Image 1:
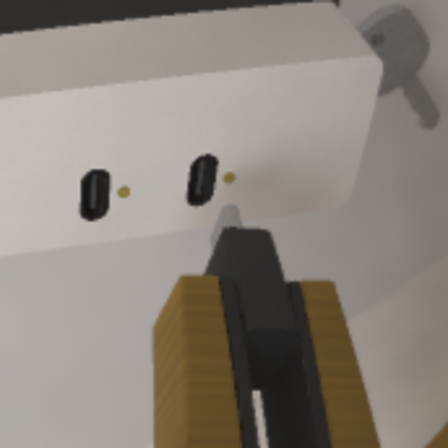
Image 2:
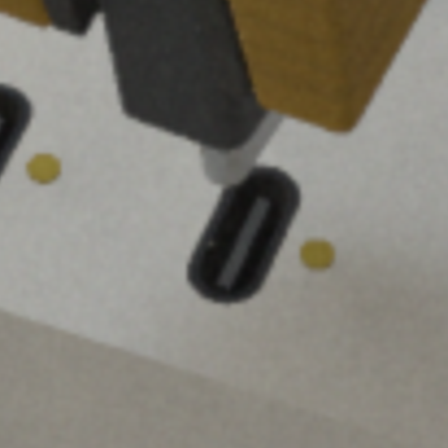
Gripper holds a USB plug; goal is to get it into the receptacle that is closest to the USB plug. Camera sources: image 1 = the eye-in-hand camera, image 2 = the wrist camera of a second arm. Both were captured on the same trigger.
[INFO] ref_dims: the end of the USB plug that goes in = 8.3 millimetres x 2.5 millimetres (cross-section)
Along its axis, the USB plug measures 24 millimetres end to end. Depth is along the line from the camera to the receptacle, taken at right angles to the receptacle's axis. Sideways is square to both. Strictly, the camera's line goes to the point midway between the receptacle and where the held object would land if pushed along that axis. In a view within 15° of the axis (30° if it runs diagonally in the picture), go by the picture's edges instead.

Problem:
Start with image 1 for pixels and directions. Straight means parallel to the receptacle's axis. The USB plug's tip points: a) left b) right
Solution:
b
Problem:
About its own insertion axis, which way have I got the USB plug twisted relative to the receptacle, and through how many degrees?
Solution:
Clockwise, through 8 degrees.
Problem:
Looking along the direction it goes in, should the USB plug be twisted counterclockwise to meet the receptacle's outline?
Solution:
Yes.
